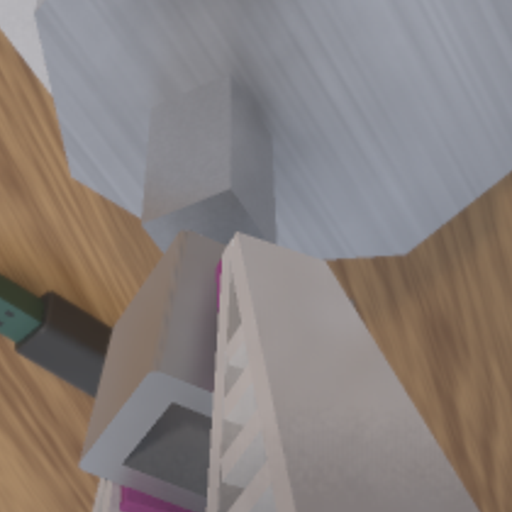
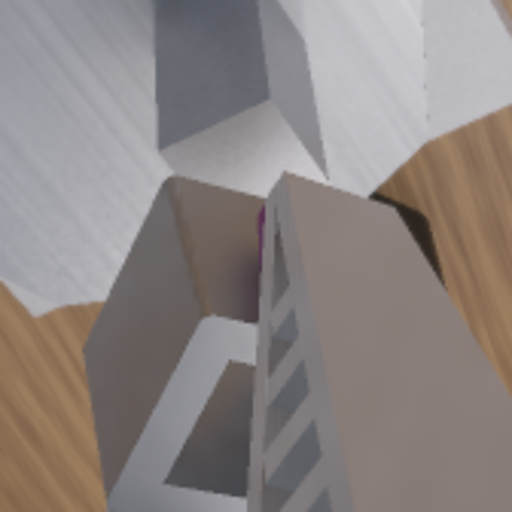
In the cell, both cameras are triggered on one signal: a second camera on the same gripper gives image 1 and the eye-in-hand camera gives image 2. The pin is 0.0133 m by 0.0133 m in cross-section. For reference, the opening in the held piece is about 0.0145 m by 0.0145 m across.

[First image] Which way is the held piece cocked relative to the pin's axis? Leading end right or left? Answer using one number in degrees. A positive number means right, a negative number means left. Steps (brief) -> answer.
Leading end at (230, 314)
10 mm back along its center line: (218, 383)
If it were straight, that would be at (230, 379)
The difference has a component of 11.4 px left
At about 8.76 px/mm, that's 11.4 / 8.76 = 1.3 mm
Its back end leans asin(1.3 / 10) = 7° that way, so its leading end points right
Answer: 7
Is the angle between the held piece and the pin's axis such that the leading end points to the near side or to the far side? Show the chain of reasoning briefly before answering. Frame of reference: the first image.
If it were straight, the held piece would be seen about 46° from end-on
It's seen about 51° from end-on
Its back end leans 51 - 46 = 5° to the far side, so its leading end points to the near side
Answer: near side
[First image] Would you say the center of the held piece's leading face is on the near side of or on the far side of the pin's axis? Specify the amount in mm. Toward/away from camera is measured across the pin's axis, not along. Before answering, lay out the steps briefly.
The first image: leading end at (230, 314), pin at (209, 240)
The second image: leading end at (228, 289), pin at (244, 167)
Let g be the gap along the axis, d the offset away from the first image's camera, and s the offset to the right in the first image
s ≈ 2.6 mm
In the first image it looks 8.9 mm out along the axis: 0.68 g + 0.73 d - 0.01 s = 8.9
In the second image it looks 11.6 mm out along the axis: 0.65 g - 0.76 d - 0.06 s = 11.6
Solving: g = 15.5 mm, d = -2.2 mm
Answer: near side, 2.2 mm
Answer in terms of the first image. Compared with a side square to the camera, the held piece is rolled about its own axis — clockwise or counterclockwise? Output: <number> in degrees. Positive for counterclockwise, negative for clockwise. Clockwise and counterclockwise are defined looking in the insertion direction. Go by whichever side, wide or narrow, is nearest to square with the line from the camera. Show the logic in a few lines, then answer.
Across its leading end, its midline runs from (145, 279) to (313, 349)
Square to the camera, that would run from (138, 298) to (323, 331)
So it's rolled about 19° clockwise
Answer: -19
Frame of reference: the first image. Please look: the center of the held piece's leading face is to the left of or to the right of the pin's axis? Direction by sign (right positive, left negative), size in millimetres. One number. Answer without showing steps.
2.6
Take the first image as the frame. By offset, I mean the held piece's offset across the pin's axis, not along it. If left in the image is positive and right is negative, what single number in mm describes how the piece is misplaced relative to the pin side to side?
-2.6 mm
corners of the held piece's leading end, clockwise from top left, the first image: (182, 225), (358, 299), (271, 394), (111, 329)
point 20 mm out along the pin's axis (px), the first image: (207, 355)
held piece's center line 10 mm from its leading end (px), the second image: (248, 359)
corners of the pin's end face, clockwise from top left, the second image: (157, 151), (270, 98), (329, 183), (220, 232)
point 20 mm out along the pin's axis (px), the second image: (258, 306)
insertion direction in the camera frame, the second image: [-0.04, -0.58, 0.81]
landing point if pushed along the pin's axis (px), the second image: (219, 184)
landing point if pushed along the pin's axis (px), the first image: (230, 228)
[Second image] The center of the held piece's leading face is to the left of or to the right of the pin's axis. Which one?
left
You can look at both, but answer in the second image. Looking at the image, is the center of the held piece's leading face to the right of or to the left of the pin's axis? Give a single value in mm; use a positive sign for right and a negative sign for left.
-2.8
